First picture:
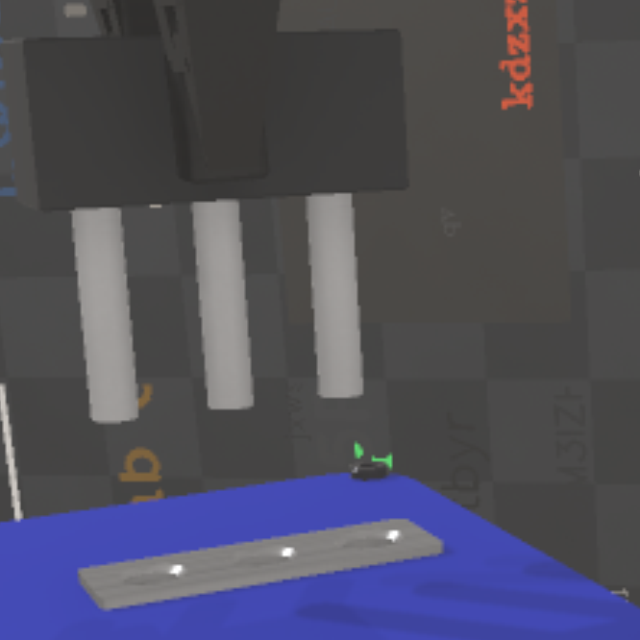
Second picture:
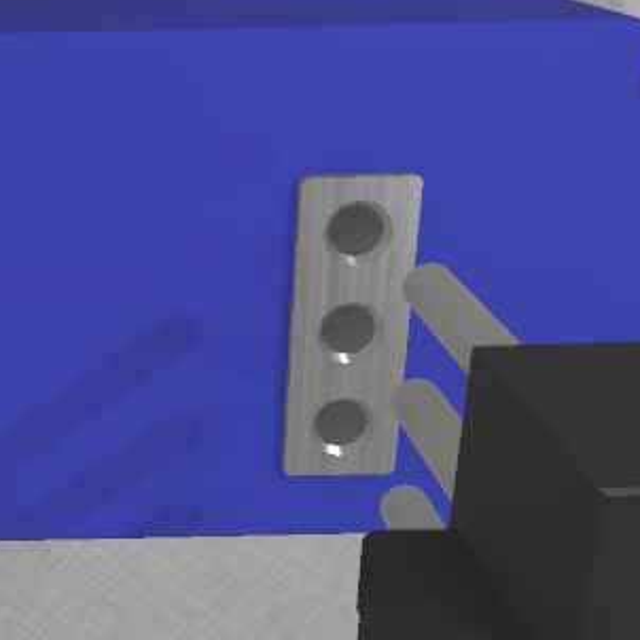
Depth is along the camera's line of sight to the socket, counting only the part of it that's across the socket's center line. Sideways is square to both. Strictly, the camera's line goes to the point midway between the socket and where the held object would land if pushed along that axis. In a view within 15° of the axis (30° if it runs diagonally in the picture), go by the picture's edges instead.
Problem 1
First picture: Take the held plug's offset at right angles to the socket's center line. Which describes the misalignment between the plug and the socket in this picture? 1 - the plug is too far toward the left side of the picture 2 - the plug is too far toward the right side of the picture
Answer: 1

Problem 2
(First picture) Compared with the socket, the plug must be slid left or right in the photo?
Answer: Right
